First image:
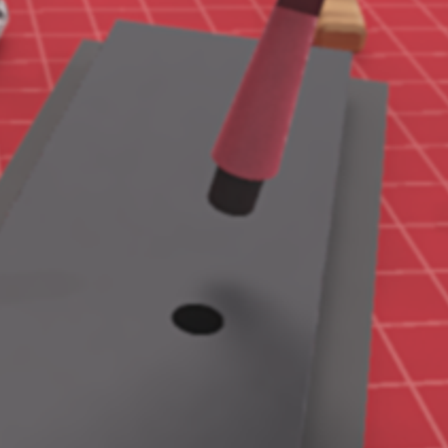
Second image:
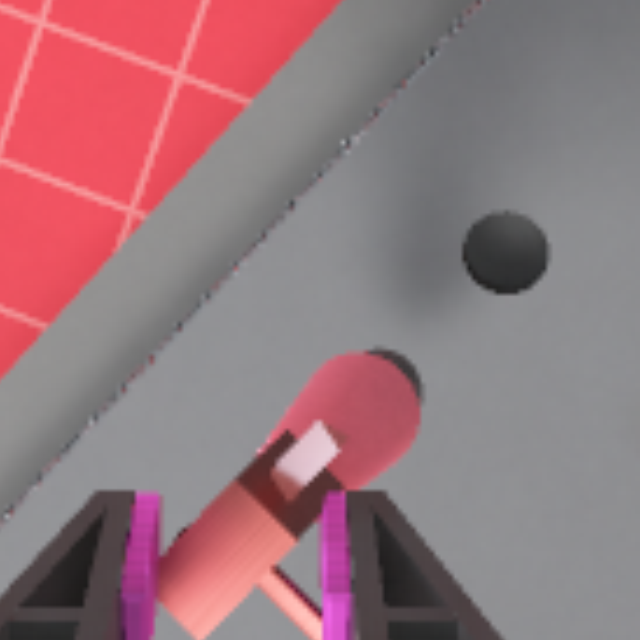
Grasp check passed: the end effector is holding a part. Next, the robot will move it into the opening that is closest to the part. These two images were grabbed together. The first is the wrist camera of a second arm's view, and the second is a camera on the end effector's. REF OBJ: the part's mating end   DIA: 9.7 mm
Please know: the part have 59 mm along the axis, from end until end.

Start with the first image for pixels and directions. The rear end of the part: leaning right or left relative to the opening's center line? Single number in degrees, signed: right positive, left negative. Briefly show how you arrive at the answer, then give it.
Leading end at (230, 204)
30 mm back along its center line: (276, 67)
If it were straight, that would be at (251, 66)
The difference has a component of 25.0 px right
At about 5.48 px/mm, that's 25.0 / 5.48 = 4.6 mm
Its rear end leans asin(4.6 / 30) = 9° that way, so its leading end points left
=> 9
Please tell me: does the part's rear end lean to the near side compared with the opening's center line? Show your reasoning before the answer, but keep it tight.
Leading end at (230, 204)
30 mm back along its center line: (276, 67)
If it were straight, that would be at (251, 66)
The difference has a component of 3.5 px to the far side
At about 2.3 px/mm, that's 3.5 / 2.3 = 1.5 mm
Its rear end leans asin(1.5 / 30) = 3° that way, so its leading end points to the near side
=> No
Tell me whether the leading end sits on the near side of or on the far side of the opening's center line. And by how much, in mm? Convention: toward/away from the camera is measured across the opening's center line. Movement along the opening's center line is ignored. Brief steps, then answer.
The first image: leading end at (230, 204), opening at (197, 319)
The second image: leading end at (383, 388), opening at (505, 253)
Let g be the gap along the axis, d the offset away from the first image's camera, and s the offset to the right in the first image
s ≈ 2.9 mm
In the first image it looks 23.8 mm out along the axis: 0.8 g + 0.6 d = 23.8
In the second image it looks 17.8 mm out along the axis: 0.26 g + 0.84 d - 0.48 s = 17.8
Solving: g = 16.4 mm, d = 17.8 mm
=> Far side, 17.8 mm
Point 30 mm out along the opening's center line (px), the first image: (217, 188)
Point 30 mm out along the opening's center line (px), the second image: (494, 324)
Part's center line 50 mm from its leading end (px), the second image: (248, 528)
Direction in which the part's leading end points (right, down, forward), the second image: [0.30, -0.12, 0.95]
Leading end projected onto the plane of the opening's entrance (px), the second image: (396, 346)
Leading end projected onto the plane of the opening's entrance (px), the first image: (219, 270)
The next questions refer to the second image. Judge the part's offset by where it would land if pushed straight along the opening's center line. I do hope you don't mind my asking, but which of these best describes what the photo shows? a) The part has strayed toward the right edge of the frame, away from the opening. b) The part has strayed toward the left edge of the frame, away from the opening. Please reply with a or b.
b
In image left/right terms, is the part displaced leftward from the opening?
Yes
